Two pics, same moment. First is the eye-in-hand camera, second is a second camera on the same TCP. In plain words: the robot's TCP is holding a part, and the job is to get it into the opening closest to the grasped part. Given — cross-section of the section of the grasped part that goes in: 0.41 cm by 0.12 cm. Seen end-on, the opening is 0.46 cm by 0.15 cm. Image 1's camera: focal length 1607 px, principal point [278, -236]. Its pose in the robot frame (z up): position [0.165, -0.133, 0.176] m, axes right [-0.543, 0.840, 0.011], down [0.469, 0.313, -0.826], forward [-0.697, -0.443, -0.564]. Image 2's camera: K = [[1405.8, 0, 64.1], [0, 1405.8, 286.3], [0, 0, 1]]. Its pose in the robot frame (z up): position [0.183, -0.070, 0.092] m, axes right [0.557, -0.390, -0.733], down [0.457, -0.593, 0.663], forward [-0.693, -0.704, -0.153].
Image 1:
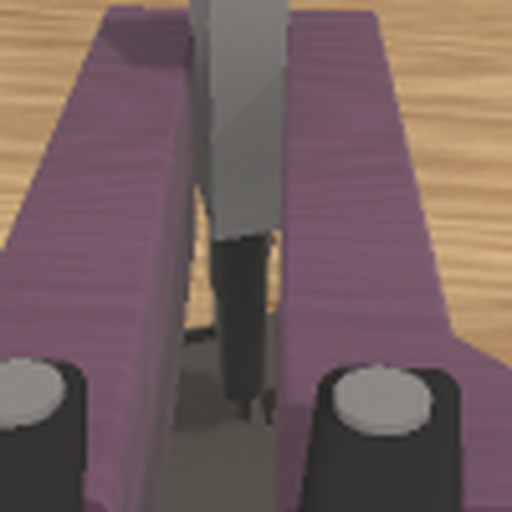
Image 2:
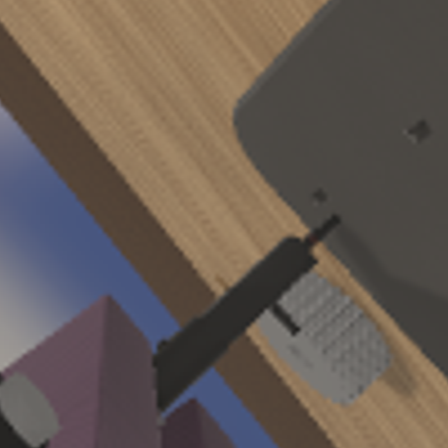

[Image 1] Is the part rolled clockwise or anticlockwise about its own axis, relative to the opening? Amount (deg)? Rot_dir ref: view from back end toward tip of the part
Hard to tell from this view: somewhere between 5 degrees clockwise and 26 degrees anticlockwise. A closer look or another angle would help.
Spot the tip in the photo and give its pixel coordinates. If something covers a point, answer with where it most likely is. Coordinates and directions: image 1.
[239, 405]
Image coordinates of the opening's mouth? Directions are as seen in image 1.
[270, 408]
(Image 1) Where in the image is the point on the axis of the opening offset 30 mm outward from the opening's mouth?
[273, 190]
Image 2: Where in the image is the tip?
[333, 219]
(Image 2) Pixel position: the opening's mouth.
[319, 197]
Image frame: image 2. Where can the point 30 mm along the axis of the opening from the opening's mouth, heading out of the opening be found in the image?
[116, 386]
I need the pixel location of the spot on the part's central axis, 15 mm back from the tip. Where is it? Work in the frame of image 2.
[234, 311]
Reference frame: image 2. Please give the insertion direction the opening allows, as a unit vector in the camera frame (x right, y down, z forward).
[0.73, -0.66, 0.15]
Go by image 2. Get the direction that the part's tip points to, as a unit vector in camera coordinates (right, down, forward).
[0.73, -0.66, 0.16]
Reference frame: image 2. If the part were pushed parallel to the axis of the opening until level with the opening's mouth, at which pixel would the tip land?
[334, 218]
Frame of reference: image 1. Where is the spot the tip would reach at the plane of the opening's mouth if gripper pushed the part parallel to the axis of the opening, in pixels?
[239, 405]
